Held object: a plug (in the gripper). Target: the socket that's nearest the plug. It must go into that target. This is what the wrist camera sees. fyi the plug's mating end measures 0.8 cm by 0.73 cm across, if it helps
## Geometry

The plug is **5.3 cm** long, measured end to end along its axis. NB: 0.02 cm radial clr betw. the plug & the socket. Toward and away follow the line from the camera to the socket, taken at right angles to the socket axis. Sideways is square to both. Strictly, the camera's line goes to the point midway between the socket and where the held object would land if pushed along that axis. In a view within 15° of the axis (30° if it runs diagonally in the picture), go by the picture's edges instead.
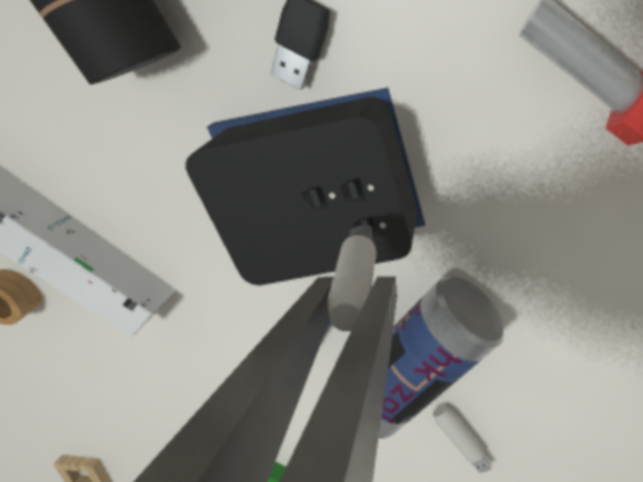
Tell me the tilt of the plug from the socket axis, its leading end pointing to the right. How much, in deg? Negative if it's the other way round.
-3

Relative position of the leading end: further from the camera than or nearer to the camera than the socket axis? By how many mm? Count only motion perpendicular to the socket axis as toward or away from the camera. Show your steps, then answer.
Leading end at (362, 236), socket at (365, 228)
Gap along the axis ≈ 12.1 mm
Pushed straight in, it lands at (366, 221)
Its miss has a component of 6.7 px nearer to the camera
Scale that way ≈ 2.39 px/mm
Offset = 6.7 / 2.39 = 2.8 mm
Answer: Nearer, 2.8 mm

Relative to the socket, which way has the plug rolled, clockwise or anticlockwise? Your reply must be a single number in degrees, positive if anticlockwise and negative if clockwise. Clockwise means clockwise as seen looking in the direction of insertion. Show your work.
Across its leading end, its midline runs from (351, 236) to (372, 235)
Matched to the socket, that would run from (351, 238) to (372, 234)
So it's rolled about 11° clockwise
Answer: -11

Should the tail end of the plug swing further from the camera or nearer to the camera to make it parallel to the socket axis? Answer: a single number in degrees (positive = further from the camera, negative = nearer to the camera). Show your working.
Leading end at (362, 236)
50 mm back along its center line: (347, 312)
If it were straight, that would be at (334, 318)
The difference has a component of 9.3 px nearer to the camera
At about 2.97 px/mm, that's 9.3 / 2.97 = 3.1 mm
Its tail end leans asin(3.1 / 50) = 4° that way, so its leading end points further from the camera
Answer: 4

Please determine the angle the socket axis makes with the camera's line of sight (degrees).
27°

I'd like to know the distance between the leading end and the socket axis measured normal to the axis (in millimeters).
2.8 mm
